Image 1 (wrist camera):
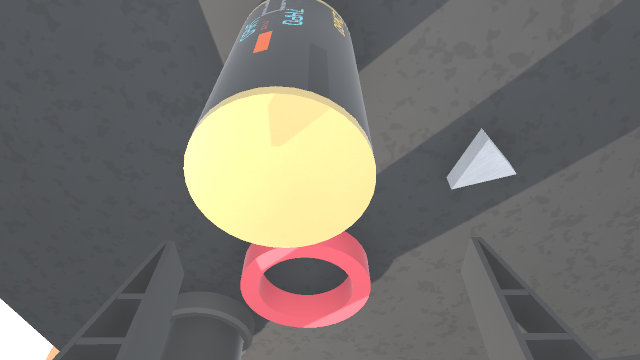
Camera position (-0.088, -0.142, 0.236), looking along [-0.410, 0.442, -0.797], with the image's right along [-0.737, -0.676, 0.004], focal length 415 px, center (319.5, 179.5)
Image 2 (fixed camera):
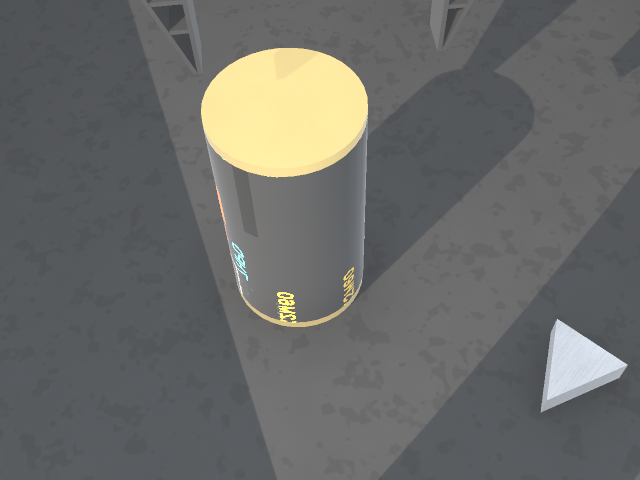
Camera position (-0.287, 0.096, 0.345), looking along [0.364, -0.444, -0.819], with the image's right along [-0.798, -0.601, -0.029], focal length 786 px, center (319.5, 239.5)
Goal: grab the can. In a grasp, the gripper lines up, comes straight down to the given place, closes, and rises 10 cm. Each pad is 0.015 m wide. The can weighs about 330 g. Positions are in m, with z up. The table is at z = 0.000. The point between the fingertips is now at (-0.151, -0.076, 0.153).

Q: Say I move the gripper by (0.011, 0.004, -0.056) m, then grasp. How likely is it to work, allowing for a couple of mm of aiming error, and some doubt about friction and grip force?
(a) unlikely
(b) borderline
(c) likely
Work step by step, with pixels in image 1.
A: Open fingertips: (187, 143) and (400, 140)
Their height above the table: 0.097 m
Way in: clear.
The fingers overlap it by 0.025 m from their tips.
Width at the pads: 0.066 m
Once gripped, the pads press on it head-on.
Weight: about 330 g
Center of mass: (290, 101), 0.001 m horizontally from the middle of where it's gripped
The pads can hold that.
Answer: c

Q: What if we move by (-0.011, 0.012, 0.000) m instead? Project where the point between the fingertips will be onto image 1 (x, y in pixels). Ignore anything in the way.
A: (320, 291)

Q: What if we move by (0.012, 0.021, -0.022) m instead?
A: (255, 223)
